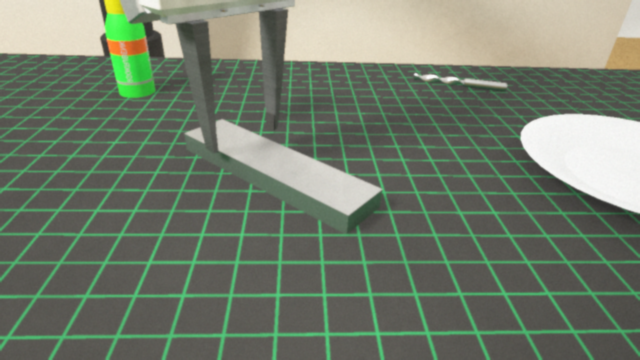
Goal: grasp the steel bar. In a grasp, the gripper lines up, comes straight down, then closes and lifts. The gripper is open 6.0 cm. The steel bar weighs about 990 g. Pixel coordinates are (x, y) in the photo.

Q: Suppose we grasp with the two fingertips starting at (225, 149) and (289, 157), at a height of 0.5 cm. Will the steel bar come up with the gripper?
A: No
